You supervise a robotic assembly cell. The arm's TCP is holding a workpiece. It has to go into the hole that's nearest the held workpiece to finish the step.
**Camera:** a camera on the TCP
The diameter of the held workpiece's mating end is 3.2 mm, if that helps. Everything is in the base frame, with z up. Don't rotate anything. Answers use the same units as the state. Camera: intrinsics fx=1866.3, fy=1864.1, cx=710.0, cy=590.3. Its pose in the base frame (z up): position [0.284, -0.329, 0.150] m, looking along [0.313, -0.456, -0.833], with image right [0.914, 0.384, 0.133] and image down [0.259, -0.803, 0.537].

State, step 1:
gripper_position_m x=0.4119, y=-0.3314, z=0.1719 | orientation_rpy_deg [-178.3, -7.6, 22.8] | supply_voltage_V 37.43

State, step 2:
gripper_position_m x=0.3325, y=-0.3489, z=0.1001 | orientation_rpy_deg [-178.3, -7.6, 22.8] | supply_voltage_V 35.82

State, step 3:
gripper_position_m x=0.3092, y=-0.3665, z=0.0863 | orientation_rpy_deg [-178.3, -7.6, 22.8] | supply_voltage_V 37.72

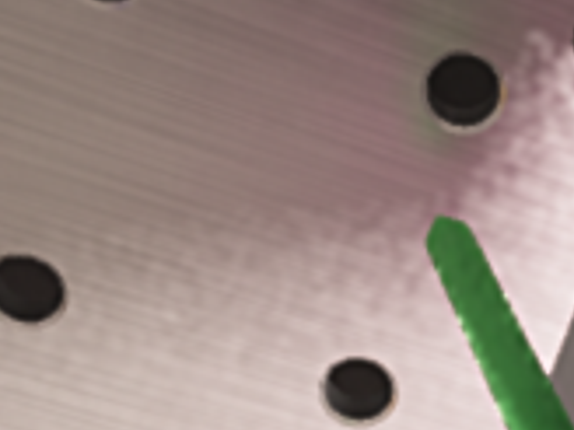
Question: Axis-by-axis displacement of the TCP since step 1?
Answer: x=-0.1027, y=-0.0351, z=-0.0856
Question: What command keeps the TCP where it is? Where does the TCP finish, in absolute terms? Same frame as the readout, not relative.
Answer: x=0.3092, y=-0.3665, z=0.0863
